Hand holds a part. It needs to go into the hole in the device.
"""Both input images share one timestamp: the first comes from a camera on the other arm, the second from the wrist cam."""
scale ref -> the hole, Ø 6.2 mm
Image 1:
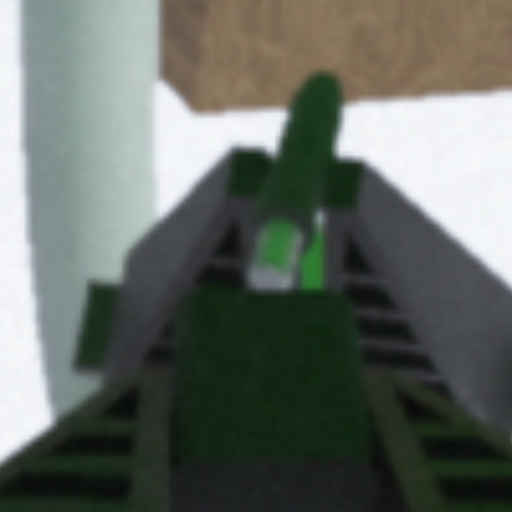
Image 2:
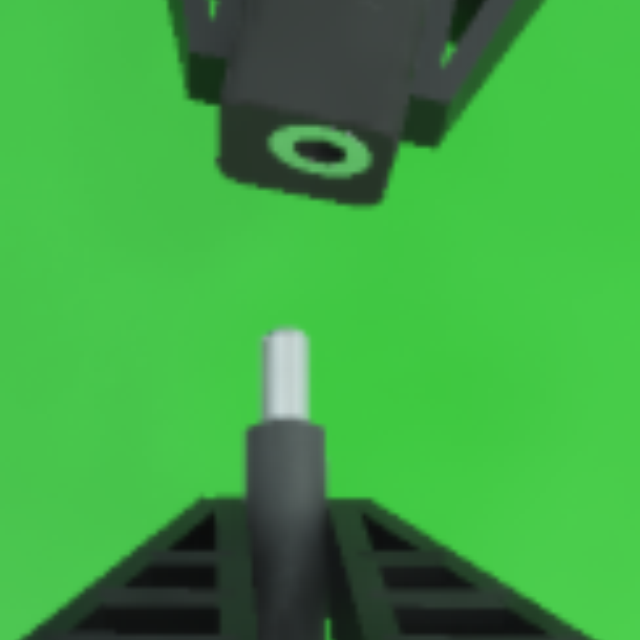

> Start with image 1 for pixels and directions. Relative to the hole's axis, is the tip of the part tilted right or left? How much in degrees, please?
Left, 11.4 degrees
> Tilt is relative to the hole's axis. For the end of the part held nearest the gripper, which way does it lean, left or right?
right
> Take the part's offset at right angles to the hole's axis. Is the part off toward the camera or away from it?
away
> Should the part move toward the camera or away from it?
toward
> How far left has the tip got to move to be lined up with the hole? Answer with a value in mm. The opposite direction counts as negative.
0.3
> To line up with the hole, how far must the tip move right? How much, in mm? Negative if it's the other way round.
-0.3
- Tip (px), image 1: [269, 279]
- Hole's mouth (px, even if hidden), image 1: [274, 380]
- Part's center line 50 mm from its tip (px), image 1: [321, 96]
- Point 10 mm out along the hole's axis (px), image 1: [270, 329]
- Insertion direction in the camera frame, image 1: [0.00, 0.64, -0.77]
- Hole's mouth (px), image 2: [319, 151]
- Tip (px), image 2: [285, 333]
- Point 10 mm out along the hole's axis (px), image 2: [302, 232]
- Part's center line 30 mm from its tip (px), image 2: [285, 604]
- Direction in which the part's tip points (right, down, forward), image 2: [0.01, -0.98, 0.17]
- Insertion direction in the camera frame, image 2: [0.20, -0.96, 0.18]
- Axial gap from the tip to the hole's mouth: 22.4 mm
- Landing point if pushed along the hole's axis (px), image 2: [324, 147]
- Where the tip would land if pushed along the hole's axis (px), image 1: [276, 388]
